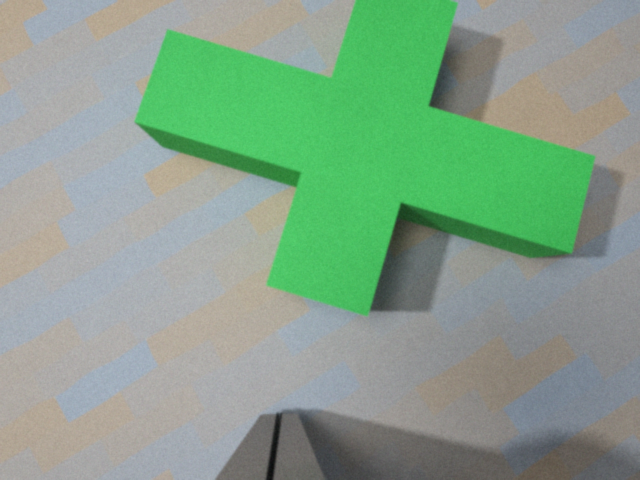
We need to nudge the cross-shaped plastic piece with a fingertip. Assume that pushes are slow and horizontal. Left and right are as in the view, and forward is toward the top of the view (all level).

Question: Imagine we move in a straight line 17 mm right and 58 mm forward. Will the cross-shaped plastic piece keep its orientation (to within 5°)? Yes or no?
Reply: Yes

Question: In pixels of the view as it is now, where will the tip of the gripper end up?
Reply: (339, 218)

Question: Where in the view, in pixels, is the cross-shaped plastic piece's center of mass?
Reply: (361, 151)

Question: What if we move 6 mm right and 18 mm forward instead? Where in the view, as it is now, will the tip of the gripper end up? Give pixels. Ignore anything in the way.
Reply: (299, 355)

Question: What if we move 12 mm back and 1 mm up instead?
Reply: (279, 464)
